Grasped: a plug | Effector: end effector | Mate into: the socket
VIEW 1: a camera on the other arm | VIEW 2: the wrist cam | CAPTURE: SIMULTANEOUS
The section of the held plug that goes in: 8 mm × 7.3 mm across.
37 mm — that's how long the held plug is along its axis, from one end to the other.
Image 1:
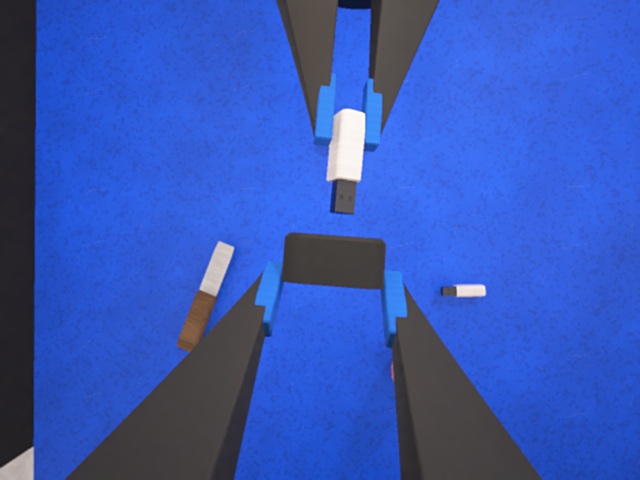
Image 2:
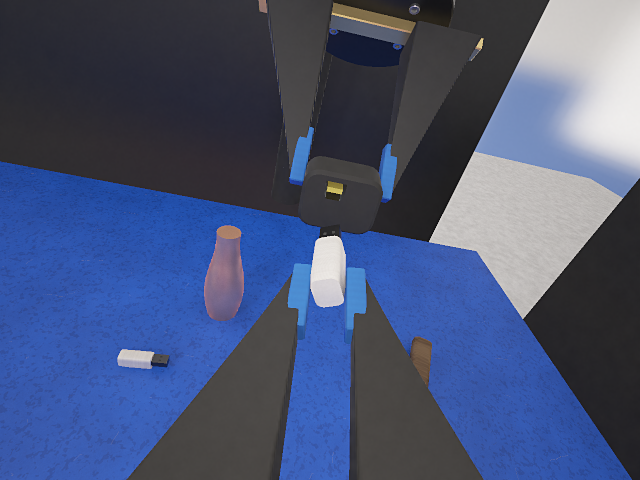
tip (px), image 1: [340, 213]
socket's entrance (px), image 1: [345, 236]
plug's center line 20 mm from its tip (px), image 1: [344, 160]
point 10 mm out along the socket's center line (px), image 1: [347, 206]
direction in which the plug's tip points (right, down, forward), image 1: [-0.09, 1.00, 0.01]
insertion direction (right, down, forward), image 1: [-0.07, 1.00, -0.03]
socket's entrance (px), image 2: [334, 191]
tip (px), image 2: [331, 233]
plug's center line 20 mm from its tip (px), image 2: [329, 261]
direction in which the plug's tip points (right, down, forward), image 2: [0.07, -0.55, 0.83]
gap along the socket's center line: 9.2 mm
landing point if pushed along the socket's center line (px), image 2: [332, 221]
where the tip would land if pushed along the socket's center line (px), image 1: [338, 237]
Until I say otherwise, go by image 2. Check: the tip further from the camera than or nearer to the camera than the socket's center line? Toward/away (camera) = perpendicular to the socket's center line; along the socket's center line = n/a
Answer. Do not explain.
further
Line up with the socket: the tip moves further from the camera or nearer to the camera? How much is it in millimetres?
14.5 mm nearer
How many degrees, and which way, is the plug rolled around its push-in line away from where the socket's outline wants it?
26° counterclockwise.
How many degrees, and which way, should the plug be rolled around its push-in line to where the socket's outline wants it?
26° clockwise.
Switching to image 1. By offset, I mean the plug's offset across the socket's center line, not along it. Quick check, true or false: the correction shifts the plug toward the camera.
True
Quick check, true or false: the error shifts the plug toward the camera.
False
